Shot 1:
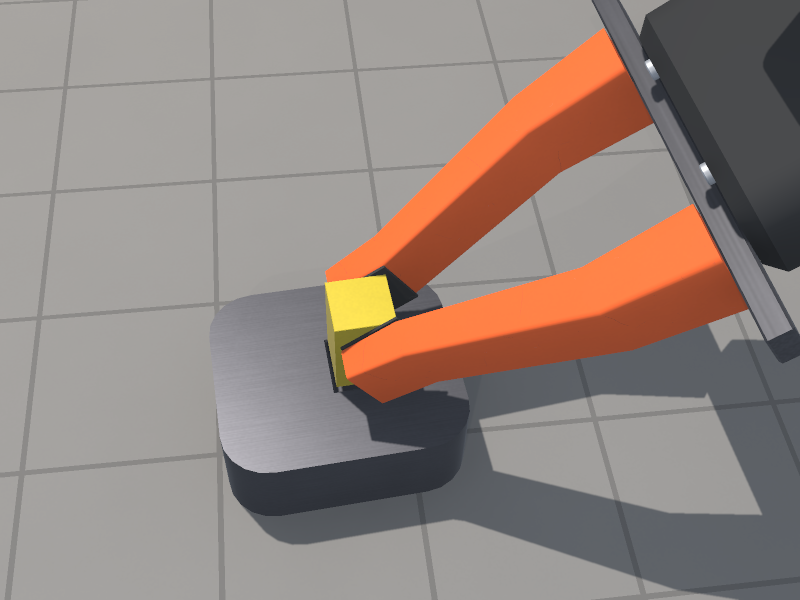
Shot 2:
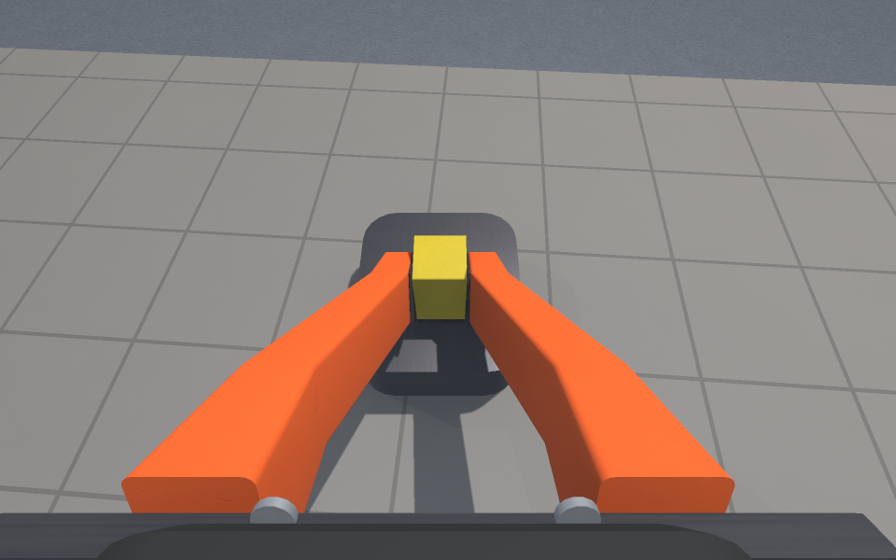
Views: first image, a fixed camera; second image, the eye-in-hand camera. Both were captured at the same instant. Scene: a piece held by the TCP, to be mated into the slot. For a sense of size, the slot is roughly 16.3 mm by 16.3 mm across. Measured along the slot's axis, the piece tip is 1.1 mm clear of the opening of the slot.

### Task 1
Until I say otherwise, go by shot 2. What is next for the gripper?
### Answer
It's lined up and straight, so guide it straight in.

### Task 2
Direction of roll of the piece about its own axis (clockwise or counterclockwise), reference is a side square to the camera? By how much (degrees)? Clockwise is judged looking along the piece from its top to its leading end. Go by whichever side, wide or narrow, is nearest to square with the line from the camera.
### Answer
Clockwise, 2°

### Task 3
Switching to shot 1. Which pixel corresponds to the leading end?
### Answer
x=361, y=358

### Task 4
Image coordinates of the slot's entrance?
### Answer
x=361, y=361

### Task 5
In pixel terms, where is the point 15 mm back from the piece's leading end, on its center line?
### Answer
x=360, y=324

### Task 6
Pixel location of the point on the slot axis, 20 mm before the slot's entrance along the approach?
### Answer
x=360, y=315

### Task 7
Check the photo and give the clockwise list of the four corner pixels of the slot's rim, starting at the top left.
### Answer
x=326, y=341, x=385, y=332, x=397, y=382, x=335, y=391

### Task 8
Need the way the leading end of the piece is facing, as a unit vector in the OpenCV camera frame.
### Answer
[-0.02, 0.62, 0.78]

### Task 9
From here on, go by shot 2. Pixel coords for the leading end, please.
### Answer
x=441, y=298

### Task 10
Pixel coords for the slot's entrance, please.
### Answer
x=441, y=300

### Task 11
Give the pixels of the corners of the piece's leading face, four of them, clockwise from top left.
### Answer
x=418, y=279, x=463, y=279, x=464, y=319, x=417, y=319

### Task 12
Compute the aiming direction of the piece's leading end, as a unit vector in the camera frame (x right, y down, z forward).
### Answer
[0.00, 0.53, 0.85]

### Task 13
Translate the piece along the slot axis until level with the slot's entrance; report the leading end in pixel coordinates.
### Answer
x=441, y=300

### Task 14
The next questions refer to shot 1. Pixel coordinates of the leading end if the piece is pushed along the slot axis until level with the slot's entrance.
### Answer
x=361, y=361

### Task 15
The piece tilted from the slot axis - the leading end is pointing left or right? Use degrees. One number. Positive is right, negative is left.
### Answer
0

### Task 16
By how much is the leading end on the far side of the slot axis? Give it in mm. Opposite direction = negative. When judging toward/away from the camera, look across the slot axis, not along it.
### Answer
0
